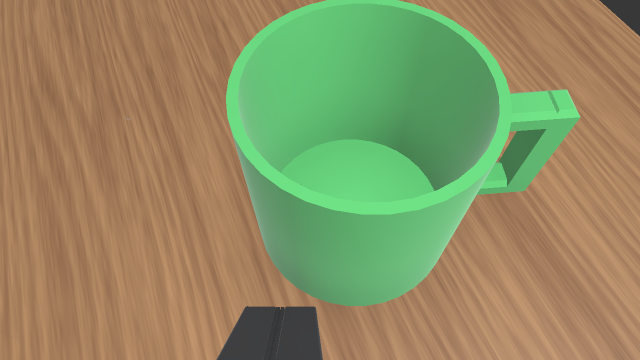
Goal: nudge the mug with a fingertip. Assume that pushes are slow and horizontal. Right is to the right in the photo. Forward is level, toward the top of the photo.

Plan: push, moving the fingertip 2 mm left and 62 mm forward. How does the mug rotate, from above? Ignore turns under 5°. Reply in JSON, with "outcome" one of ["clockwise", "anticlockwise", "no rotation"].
{"outcome": "clockwise"}

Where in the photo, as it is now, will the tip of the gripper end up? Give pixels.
(281, 128)

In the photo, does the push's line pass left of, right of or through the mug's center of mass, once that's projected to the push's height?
Left of it

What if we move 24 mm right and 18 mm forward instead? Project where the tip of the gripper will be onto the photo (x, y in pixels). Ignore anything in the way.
(374, 258)

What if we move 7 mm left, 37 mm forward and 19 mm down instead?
(270, 226)
